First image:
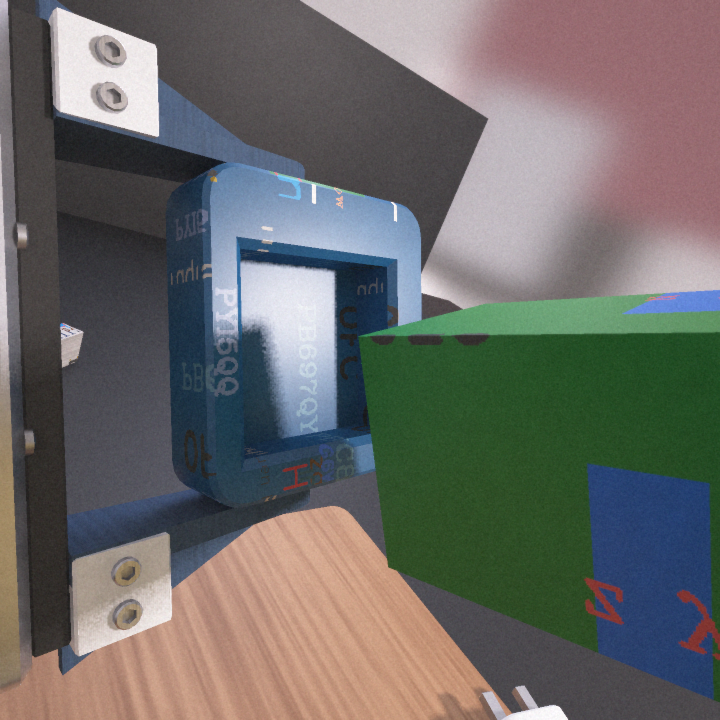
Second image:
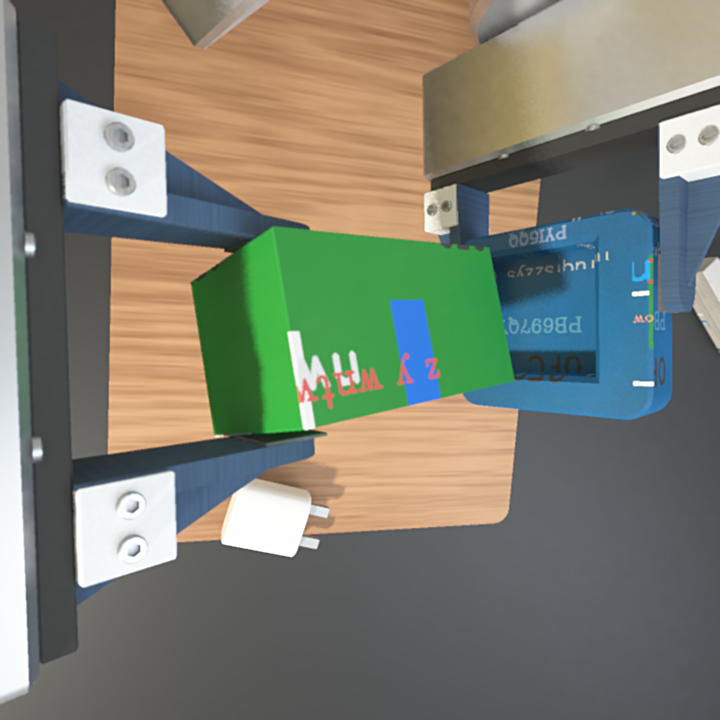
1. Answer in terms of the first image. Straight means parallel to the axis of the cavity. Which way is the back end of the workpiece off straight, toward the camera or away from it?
Away from the camera, by 3°.

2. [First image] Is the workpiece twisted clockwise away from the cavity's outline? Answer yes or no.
No

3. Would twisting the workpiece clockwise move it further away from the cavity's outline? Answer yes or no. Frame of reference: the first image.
No

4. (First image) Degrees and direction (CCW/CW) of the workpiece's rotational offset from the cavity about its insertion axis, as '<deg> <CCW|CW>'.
10 CCW

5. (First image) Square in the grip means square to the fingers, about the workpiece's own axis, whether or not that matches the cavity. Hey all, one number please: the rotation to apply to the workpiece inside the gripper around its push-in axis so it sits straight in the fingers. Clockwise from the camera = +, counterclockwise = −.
10°

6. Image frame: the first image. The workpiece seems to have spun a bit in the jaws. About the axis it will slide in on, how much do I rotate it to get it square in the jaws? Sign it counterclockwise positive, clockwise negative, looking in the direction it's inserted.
-10°

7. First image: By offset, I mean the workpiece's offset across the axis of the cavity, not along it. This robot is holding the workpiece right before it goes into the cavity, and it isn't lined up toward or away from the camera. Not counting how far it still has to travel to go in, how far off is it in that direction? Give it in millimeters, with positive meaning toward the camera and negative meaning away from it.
-6.6 mm

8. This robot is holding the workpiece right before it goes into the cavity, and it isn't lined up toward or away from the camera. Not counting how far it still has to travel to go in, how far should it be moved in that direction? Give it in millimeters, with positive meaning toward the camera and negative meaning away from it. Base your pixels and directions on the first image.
+6.6 mm

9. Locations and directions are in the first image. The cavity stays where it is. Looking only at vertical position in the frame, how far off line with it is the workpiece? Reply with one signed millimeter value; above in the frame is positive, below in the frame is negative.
-13.1 mm

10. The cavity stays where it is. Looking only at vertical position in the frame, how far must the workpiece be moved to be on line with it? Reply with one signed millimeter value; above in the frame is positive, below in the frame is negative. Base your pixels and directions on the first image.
+13.1 mm
